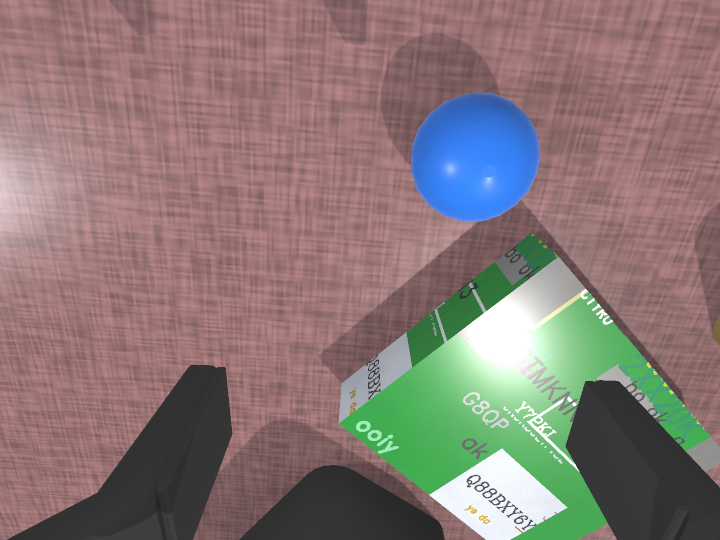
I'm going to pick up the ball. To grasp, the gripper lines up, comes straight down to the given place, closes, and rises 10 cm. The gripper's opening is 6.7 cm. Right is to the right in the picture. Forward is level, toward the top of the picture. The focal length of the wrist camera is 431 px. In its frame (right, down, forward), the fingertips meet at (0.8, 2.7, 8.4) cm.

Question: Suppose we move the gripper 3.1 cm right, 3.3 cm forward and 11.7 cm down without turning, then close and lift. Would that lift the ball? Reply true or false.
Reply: true

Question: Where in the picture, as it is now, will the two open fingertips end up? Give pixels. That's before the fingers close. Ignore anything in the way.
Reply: (376, 144) and (539, 151)

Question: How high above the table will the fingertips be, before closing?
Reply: 0.3 cm
